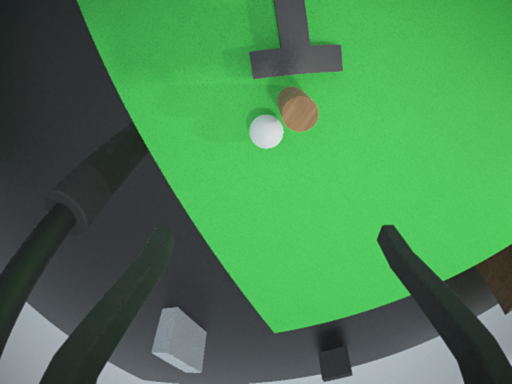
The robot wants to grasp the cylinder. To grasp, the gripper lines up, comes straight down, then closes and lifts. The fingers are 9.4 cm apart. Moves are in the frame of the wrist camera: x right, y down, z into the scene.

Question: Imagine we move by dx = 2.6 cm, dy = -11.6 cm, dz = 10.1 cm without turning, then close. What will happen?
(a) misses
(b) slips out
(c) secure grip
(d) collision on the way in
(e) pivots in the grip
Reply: a

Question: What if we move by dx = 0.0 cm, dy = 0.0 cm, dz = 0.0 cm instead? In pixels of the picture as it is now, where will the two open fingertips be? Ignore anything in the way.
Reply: (172, 235) and (379, 233)

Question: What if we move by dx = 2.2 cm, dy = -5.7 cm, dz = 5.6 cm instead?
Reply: (233, 135) and (368, 138)
